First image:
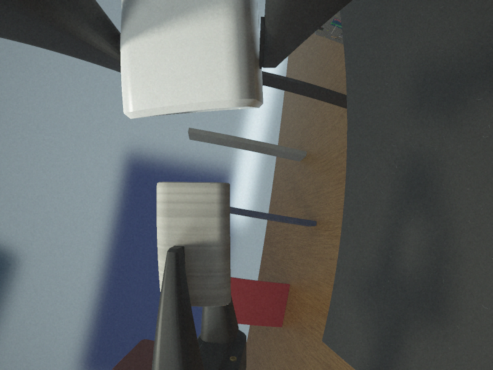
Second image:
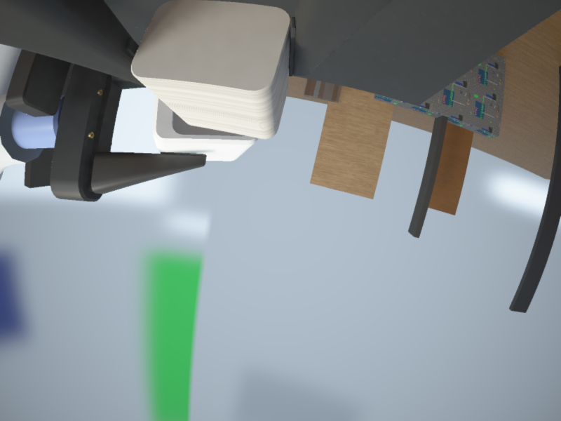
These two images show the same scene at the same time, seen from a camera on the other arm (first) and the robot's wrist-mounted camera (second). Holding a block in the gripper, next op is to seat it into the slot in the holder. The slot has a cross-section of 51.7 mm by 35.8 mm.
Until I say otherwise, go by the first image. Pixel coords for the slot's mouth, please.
[204, 111]
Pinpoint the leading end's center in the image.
[196, 185]
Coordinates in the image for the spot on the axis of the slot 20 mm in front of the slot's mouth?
[207, 152]
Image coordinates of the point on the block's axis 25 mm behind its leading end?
[196, 232]
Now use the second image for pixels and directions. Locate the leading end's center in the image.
[234, 100]
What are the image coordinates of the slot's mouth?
[213, 108]
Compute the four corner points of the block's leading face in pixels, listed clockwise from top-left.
[200, 66], [289, 81], [274, 140], [181, 123]
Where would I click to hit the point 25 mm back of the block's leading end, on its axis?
[225, 79]
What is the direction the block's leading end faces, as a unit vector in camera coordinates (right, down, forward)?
[0.00, -0.01, 1.00]
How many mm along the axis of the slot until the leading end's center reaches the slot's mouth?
39 mm
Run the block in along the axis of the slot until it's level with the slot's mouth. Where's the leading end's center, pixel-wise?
[222, 123]
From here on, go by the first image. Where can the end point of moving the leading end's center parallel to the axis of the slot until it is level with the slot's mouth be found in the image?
[189, 112]
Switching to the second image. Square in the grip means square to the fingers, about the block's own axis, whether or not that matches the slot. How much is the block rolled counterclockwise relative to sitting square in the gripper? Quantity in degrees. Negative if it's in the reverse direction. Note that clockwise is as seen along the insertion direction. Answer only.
-14
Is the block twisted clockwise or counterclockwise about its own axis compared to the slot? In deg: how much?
14° clockwise
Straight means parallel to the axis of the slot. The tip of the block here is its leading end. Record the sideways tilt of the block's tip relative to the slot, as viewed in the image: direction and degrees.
Right, 19°
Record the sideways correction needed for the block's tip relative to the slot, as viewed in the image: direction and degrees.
Left, 19°
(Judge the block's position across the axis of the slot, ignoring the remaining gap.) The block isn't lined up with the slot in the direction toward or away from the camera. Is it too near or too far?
Too near
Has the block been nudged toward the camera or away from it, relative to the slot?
Toward it
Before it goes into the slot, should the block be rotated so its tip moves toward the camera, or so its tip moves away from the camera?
It should be rotated so its tip moves toward the camera.
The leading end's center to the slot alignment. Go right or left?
left
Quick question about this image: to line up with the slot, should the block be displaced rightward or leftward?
It should be displaced leftward.
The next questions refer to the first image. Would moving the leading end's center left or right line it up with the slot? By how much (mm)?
7 mm right
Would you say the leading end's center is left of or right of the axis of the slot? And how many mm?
7 mm left
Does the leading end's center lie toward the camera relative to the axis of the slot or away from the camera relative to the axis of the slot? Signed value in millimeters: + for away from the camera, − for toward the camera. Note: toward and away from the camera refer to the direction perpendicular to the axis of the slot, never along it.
9
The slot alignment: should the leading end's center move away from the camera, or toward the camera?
toward
